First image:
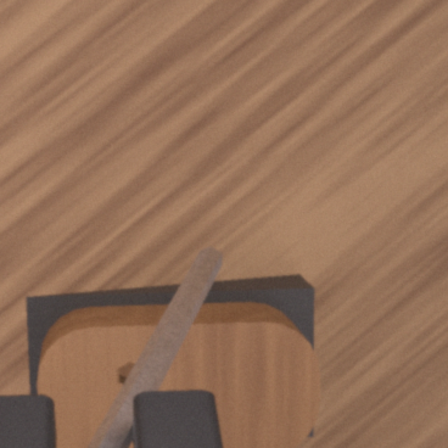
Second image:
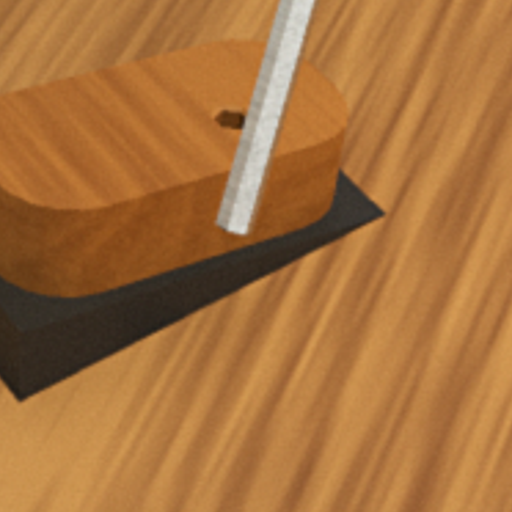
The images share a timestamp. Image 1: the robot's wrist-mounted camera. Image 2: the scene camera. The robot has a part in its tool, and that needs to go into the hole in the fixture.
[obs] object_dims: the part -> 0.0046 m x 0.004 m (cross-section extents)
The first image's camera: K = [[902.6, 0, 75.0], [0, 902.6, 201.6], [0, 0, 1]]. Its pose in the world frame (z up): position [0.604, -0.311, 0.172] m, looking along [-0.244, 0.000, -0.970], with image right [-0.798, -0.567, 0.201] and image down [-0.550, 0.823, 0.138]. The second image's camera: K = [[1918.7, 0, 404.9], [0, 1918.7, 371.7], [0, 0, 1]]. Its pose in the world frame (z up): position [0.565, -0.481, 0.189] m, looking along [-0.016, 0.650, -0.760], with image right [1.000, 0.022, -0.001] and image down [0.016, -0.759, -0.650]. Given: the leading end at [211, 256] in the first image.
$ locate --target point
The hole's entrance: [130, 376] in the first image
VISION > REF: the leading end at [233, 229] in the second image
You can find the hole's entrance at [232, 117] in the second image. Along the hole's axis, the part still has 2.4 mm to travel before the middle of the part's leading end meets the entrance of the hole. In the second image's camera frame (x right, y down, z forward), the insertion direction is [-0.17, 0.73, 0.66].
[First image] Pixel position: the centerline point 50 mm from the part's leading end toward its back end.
[121, 423]

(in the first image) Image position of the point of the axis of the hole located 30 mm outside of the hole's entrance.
[141, 444]

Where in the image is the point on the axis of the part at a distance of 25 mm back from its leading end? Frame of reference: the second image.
[291, 31]

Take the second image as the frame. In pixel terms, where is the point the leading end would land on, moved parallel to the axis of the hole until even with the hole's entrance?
[231, 245]

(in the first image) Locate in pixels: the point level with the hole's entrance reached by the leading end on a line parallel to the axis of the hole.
[209, 254]

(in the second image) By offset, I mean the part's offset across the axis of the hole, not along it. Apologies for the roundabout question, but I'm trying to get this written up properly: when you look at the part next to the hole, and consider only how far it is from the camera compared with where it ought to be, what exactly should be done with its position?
Move it farther from the camera

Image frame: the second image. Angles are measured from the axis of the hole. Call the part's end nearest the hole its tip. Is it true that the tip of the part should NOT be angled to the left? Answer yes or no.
yes

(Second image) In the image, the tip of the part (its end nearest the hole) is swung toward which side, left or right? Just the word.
left

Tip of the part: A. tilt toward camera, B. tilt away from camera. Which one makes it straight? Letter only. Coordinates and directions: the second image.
B

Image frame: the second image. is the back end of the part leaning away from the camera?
yes
